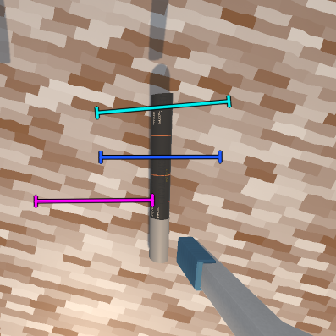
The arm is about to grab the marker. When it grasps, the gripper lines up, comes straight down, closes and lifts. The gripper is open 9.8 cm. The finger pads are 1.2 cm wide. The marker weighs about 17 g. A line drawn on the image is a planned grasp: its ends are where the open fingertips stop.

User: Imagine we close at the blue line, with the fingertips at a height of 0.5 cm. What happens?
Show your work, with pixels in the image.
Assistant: Open fingertips: (100, 157) and (220, 156)
Way in: clear.
The fingers overlap it by 1.1 cm from their tips.
Width at the pads: 1.6 cm
Once gripped, the pads press on it head-on.
Weight: about 17 g
Center of mass: (160, 182), 2.1 cm horizontally from the middle of where it's gripped
The pads can hold that.
Answer: It's held firmly, and lifts cleanly.
